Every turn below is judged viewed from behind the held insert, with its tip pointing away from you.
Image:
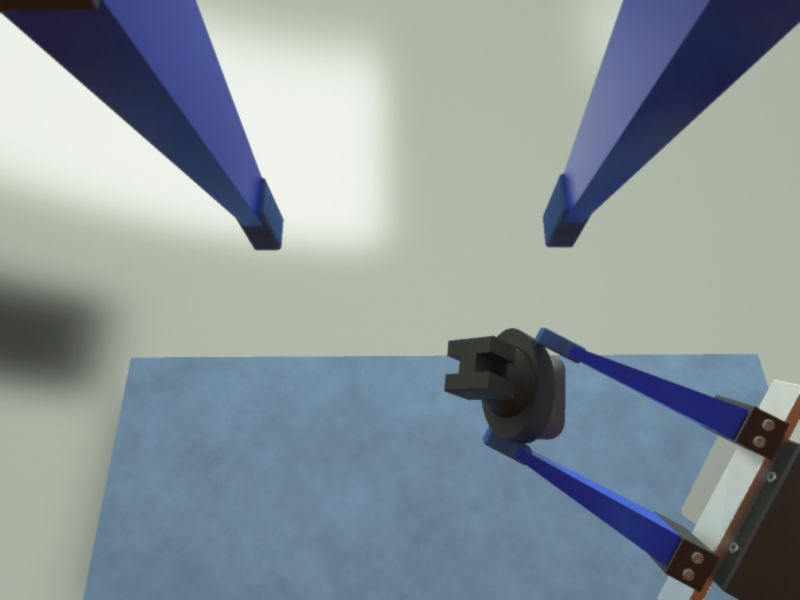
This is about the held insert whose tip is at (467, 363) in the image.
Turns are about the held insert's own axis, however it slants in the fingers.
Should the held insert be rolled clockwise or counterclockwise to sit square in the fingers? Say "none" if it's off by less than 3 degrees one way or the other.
counterclockwise
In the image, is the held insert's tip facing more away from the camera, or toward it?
toward
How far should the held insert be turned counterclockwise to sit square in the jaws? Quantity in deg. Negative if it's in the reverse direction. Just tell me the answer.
29
